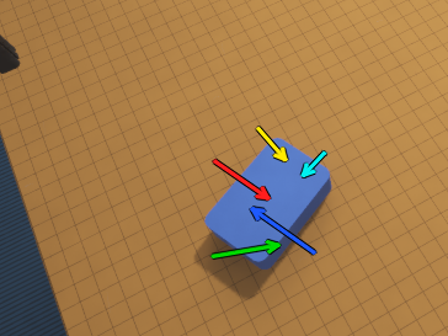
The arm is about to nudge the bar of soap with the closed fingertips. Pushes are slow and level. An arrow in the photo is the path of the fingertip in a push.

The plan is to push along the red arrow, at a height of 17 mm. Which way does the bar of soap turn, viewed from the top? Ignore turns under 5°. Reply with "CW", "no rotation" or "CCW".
no rotation
